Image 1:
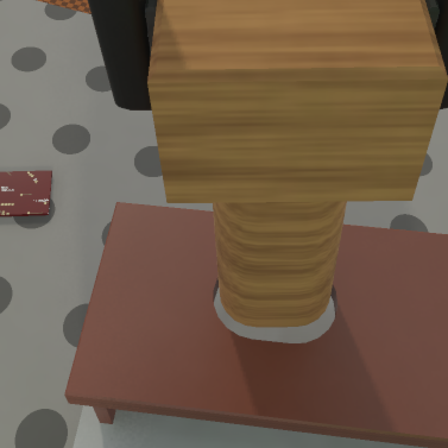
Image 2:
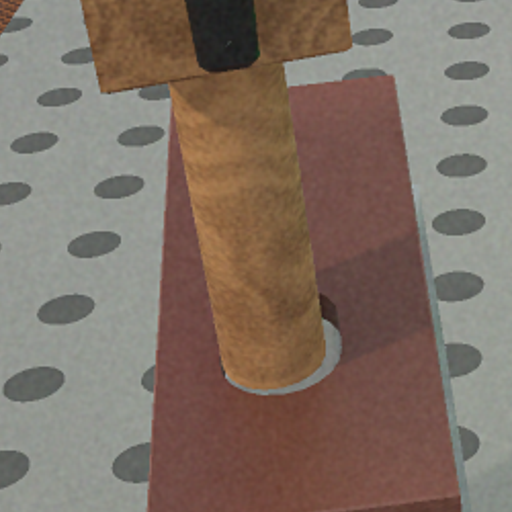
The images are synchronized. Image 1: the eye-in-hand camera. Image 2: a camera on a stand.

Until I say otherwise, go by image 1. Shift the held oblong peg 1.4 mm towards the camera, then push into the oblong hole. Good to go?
No. Roll the held oblong peg 7 deg clockwise, as seen from its rear end. Then make that move, and slide it straight in.

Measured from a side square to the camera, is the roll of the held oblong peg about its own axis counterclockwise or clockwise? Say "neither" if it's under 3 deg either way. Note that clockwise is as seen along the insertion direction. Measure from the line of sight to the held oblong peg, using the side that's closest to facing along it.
Counterclockwise
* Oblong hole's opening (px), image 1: x=275, y=297
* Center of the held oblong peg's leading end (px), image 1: x=274, y=290
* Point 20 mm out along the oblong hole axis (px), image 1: x=279, y=249
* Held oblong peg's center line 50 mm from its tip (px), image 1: x=281, y=145
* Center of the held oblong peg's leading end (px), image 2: x=271, y=339
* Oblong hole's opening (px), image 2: x=280, y=338
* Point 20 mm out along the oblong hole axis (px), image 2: x=263, y=235
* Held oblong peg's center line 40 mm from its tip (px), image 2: x=234, y=126
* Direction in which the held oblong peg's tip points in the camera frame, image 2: [0.06, 0.84, 0.54]
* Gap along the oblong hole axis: 0.4 mm
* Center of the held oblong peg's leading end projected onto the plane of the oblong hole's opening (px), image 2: x=271, y=340
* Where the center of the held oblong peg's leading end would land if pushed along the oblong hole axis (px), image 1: x=274, y=290

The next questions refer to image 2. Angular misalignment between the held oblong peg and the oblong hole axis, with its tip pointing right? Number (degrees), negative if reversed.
0

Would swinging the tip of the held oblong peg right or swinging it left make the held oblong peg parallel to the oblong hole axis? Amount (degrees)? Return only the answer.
0 deg
